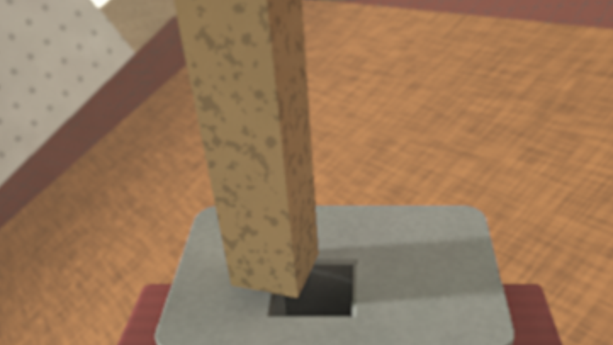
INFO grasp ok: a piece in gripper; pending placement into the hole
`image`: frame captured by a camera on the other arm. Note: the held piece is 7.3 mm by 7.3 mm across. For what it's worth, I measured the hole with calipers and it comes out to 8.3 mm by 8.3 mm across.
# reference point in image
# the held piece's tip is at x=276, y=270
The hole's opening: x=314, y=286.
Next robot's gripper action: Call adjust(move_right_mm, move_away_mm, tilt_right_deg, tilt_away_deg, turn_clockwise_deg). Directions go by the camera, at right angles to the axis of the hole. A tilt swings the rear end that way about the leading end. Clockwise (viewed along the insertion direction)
adjust(3.8, -1.8, 0, 0, -14)

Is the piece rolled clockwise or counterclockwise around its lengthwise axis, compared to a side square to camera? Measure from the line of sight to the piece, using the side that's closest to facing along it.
clockwise
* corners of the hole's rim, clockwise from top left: x=279, y=261, x=353, y=261, x=352, y=314, x=271, y=314
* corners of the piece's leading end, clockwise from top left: x=257, y=244, x=319, y=254, x=297, y=298, x=231, y=286
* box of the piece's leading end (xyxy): [231, 244, 319, 298]
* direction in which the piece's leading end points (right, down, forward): [0.00, 0.74, 0.67]
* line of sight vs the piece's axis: 49°
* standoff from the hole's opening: 0.0014 m
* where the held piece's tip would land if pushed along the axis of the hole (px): x=277, y=279
